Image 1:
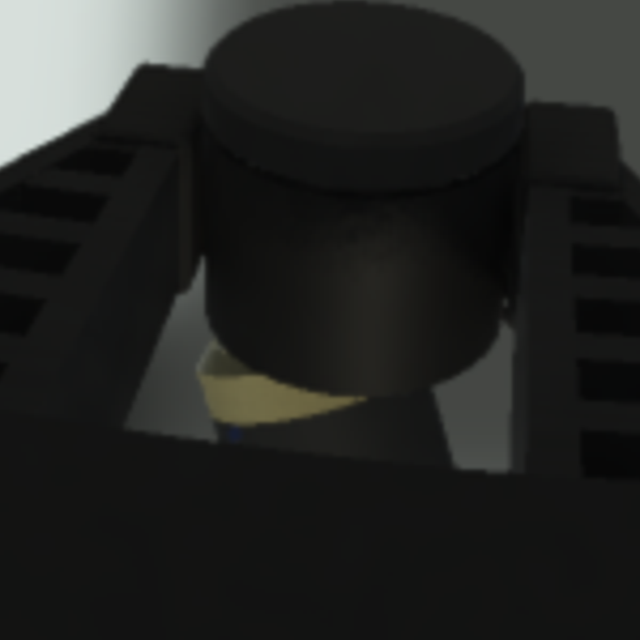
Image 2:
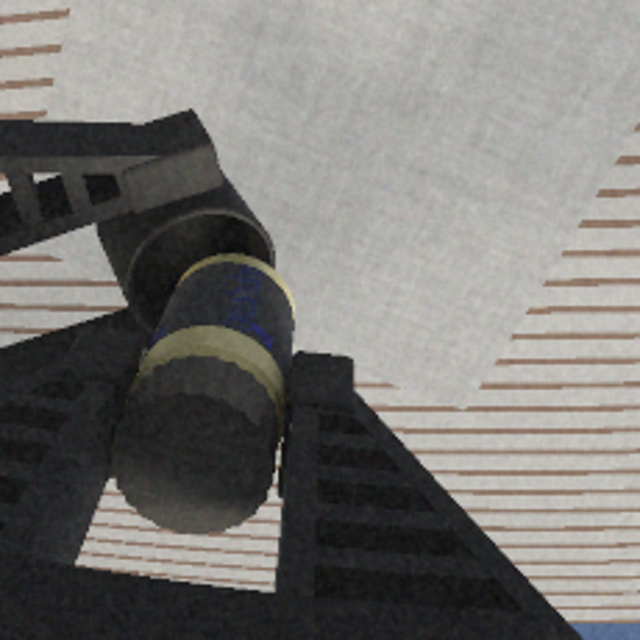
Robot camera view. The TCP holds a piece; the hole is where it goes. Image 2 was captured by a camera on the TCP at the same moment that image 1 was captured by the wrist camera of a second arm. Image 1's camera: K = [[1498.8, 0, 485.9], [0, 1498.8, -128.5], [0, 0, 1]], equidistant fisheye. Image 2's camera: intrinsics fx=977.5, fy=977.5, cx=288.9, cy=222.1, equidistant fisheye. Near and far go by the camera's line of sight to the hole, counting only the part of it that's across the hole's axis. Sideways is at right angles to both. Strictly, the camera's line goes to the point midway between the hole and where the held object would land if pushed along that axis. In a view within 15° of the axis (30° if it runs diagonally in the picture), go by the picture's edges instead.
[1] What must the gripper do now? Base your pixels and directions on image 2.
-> Tilt the piece's back end 15.6° right and 24.3° away from the camera, pivoting on its leading end. Move the piece 1.9 mm left and 6.4 mm towards the camera. Then push it straight in.
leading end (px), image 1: (299, 321)
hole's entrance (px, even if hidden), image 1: (353, 309)
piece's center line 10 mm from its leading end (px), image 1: (325, 412)
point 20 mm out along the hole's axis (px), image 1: (347, 461)
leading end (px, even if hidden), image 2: (233, 309)
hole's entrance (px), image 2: (202, 278)
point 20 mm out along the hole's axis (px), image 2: (239, 340)
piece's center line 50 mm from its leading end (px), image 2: (199, 437)
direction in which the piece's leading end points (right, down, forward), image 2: [0.04, -0.27, 0.96]
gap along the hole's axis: 4.6 mm
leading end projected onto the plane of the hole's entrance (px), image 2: (225, 296)
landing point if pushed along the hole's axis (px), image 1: (300, 284)
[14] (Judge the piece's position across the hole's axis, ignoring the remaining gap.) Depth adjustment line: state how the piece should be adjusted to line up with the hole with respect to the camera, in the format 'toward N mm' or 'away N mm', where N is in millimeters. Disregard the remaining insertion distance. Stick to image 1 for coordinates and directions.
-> toward 3.9 mm
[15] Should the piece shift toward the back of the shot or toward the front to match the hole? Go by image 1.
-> Toward the front
